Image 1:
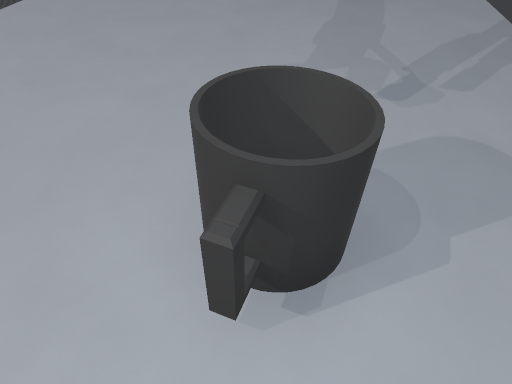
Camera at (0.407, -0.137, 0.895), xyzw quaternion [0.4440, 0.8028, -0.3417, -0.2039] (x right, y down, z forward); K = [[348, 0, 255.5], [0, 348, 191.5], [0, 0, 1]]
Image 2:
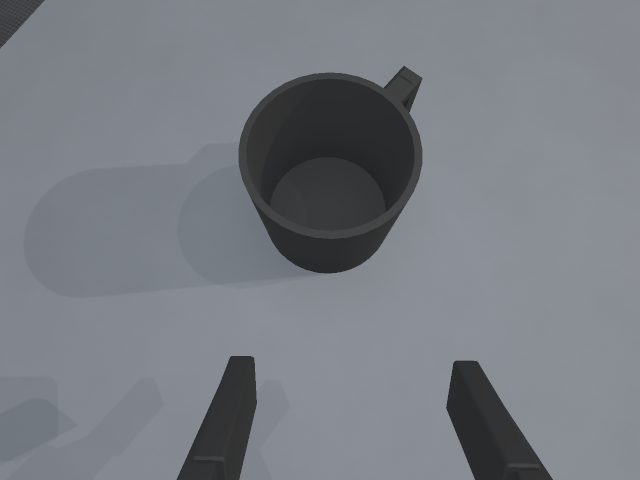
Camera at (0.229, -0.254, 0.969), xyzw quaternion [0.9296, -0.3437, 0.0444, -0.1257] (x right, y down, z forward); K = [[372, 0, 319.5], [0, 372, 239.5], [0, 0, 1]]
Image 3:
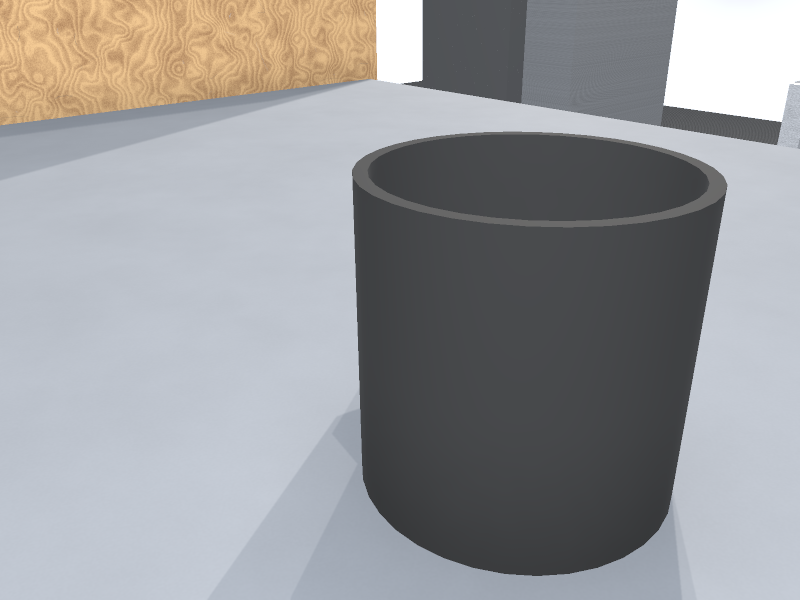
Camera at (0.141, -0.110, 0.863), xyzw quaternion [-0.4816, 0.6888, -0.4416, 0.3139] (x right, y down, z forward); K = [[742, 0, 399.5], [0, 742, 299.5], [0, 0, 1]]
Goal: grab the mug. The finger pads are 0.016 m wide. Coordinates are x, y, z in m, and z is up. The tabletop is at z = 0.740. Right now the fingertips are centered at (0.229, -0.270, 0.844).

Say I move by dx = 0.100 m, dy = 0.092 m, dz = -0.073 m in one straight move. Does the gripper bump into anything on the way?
Yes.
